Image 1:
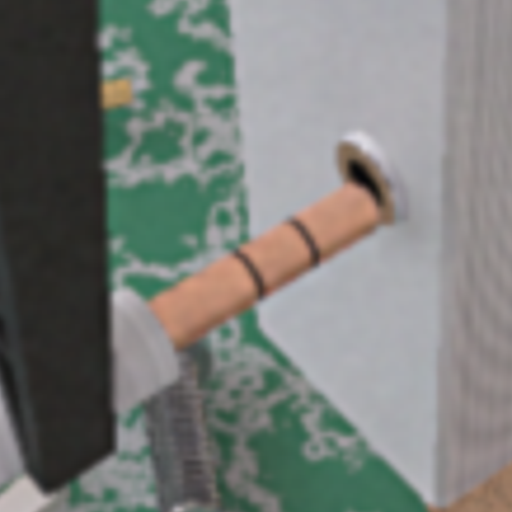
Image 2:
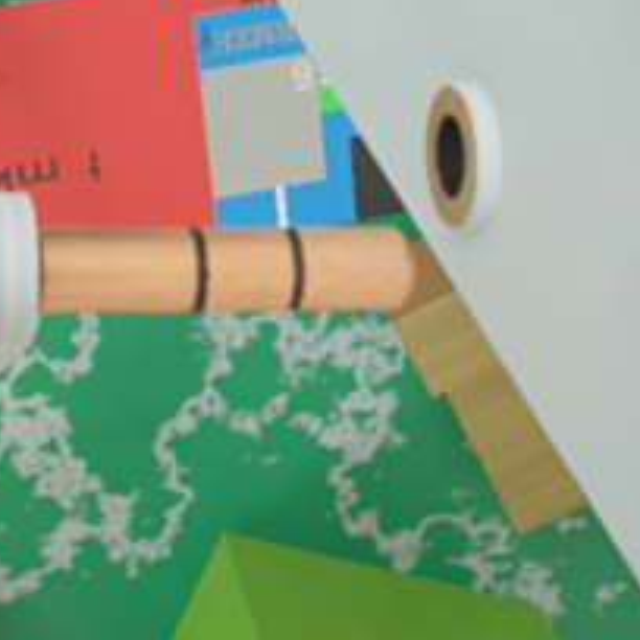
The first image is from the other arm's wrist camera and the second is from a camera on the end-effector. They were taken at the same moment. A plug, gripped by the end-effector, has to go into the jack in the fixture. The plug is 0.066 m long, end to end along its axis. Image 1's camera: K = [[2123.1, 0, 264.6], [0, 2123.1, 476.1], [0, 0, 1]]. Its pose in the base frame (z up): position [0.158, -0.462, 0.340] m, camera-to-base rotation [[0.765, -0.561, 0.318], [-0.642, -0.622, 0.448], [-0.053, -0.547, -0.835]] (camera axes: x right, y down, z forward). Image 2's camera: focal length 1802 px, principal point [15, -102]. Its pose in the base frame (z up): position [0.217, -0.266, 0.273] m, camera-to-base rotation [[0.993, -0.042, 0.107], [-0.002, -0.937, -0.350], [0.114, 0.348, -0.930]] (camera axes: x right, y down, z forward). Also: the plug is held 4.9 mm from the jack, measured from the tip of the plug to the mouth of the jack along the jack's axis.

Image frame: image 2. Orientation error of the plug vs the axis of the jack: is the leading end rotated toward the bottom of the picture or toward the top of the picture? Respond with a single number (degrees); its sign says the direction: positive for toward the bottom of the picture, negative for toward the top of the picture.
0.4
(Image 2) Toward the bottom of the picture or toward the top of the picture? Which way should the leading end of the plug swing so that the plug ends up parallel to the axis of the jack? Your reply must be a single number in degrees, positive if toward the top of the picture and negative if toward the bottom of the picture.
0.4
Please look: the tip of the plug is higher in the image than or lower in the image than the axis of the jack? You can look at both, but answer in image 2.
Lower
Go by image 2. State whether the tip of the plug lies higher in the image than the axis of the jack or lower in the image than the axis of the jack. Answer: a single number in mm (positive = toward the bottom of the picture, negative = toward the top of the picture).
8.7
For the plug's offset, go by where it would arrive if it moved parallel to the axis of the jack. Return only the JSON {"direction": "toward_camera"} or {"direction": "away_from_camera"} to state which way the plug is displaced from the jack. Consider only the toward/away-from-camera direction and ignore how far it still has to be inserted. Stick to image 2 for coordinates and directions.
{"direction": "toward_camera"}
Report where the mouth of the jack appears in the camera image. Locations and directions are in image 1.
[365, 183]
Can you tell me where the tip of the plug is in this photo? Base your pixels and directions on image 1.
[366, 204]
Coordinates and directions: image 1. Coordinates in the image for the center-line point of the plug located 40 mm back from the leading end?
[73, 380]
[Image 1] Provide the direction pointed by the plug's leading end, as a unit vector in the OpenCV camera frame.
[0.81, -0.51, 0.29]
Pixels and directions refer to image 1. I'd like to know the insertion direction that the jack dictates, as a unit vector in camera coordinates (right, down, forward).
[0.80, -0.52, 0.29]
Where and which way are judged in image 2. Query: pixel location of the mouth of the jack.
[450, 156]
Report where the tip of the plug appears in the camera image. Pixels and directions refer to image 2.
[404, 267]
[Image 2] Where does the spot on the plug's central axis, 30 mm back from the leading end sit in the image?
[26, 270]
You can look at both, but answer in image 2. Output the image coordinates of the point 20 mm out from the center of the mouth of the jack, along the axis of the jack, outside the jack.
[207, 157]
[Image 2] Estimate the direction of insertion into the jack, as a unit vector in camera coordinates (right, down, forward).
[0.99, 0.01, 0.13]
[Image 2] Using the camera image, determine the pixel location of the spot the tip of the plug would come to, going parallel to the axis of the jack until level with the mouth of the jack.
[464, 266]
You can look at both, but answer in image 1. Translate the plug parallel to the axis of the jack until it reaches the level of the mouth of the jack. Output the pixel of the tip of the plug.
[400, 183]
